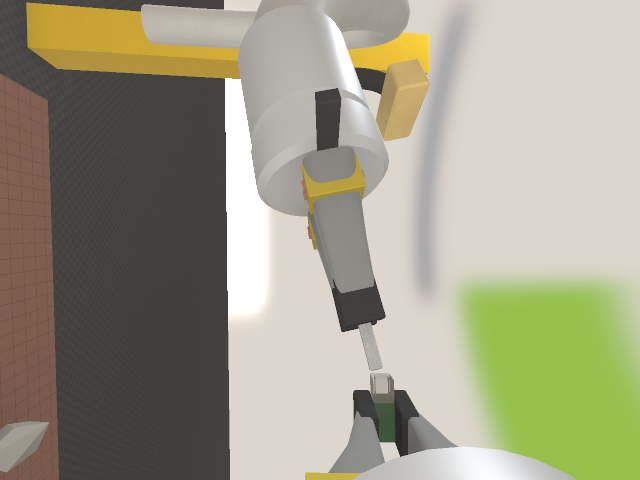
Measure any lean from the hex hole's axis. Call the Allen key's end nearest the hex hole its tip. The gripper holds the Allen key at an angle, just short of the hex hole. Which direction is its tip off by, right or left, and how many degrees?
Right, 15 degrees

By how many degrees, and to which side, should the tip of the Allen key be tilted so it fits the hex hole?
15° to the left

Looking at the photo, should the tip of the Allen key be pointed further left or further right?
It should be pointed further left.

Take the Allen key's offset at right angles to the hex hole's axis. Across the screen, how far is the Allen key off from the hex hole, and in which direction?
2.1 mm to the left

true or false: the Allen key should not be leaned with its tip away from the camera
false

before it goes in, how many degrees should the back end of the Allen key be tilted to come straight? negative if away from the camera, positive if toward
+14°

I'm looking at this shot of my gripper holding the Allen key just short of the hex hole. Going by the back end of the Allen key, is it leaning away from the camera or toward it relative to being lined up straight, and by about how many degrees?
Away from the camera, 14°
